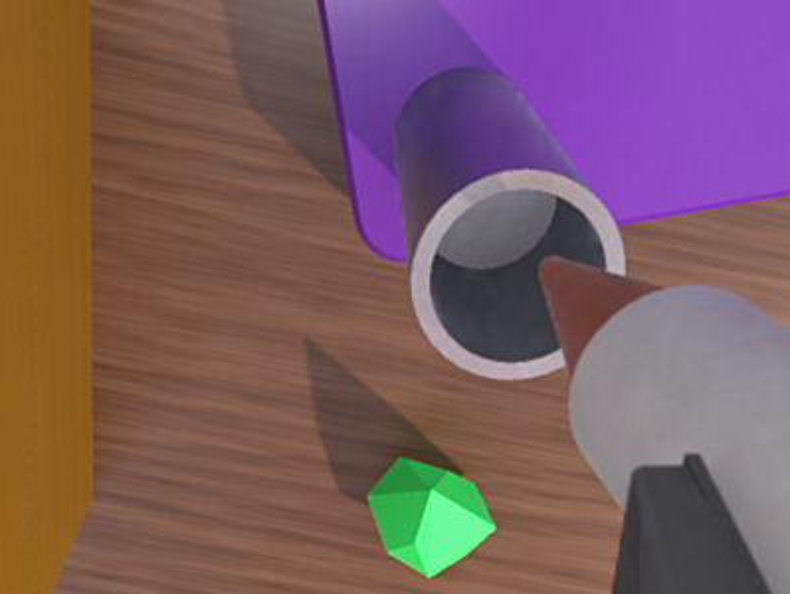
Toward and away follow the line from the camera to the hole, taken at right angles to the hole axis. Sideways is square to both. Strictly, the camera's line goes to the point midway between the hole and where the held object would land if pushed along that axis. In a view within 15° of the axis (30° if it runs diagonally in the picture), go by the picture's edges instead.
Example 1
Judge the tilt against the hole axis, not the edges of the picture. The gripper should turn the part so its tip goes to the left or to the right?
So the tip goes to the right.
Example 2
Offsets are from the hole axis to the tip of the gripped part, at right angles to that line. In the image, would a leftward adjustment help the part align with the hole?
Yes
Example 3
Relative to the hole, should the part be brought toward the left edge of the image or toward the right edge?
It should be brought toward the left edge.
